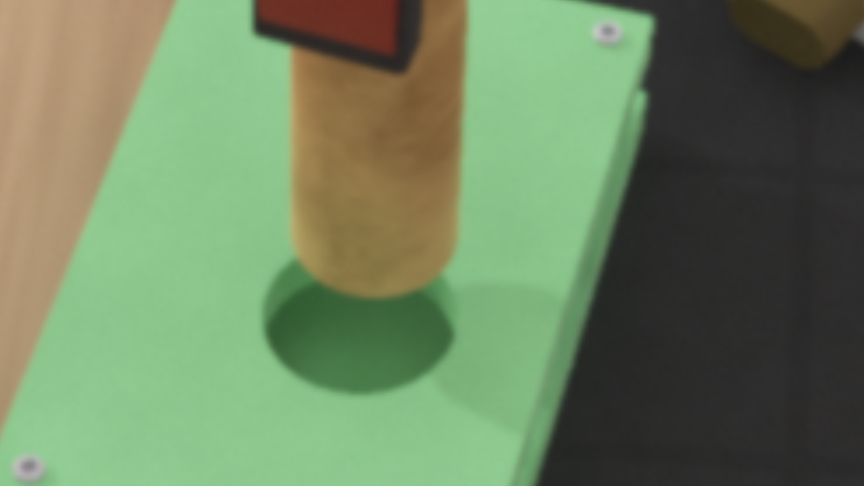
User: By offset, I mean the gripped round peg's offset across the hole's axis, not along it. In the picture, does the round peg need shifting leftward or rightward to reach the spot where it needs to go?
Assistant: It needs shifting leftward.
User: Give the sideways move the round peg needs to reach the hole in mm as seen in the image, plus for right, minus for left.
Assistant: -2 mm
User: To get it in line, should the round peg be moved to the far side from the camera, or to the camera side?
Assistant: To the camera side, 6 mm.
